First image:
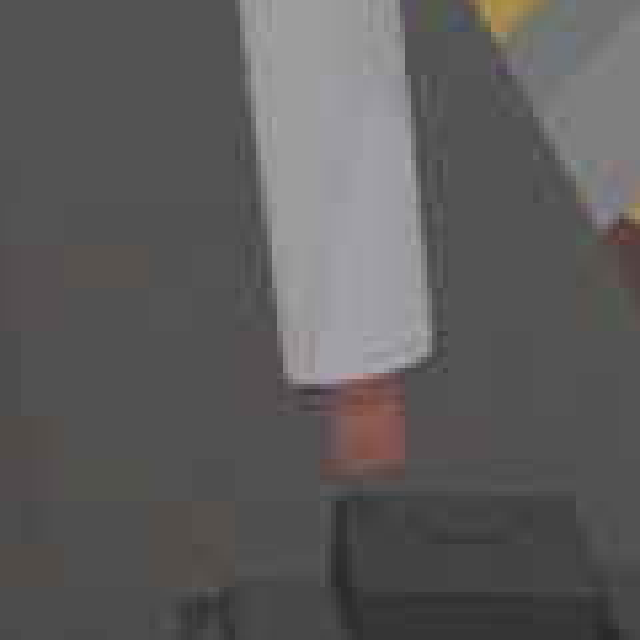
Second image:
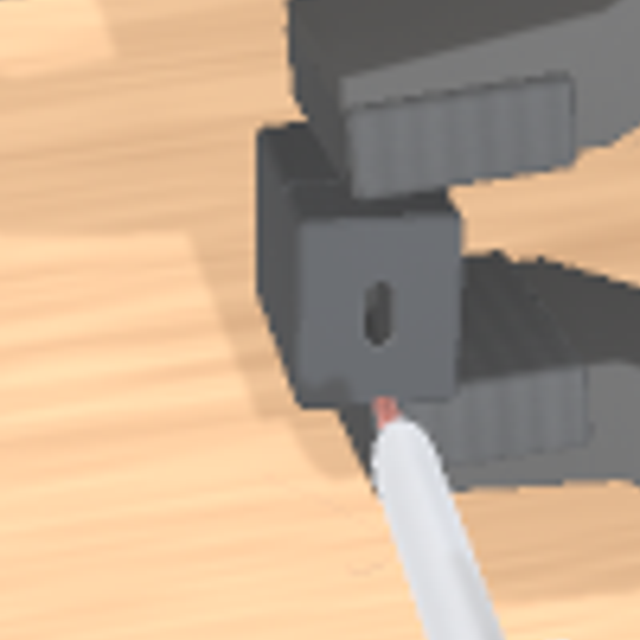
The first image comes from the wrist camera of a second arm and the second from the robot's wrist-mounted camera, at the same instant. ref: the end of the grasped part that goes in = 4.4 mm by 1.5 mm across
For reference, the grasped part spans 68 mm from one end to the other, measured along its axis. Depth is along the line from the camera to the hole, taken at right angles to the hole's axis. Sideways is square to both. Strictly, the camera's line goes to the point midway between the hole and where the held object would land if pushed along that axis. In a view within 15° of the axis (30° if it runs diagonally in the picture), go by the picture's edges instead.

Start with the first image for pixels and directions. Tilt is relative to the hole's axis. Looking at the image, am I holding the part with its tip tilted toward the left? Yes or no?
No
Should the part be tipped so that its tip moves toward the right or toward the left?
Its tip should move toward the left.
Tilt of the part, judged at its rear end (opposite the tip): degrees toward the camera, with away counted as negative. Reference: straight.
2.5°
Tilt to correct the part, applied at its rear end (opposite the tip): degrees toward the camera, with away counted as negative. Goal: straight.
-2.5°
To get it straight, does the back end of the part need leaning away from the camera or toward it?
Away from the camera
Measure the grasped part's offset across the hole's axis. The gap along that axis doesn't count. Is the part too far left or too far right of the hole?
left
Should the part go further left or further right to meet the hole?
right
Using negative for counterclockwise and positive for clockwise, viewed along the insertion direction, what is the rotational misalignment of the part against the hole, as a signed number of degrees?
-13.5°
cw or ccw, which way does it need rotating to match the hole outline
cw
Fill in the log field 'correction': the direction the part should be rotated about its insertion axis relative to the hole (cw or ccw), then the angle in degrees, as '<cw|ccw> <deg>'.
cw 13.5
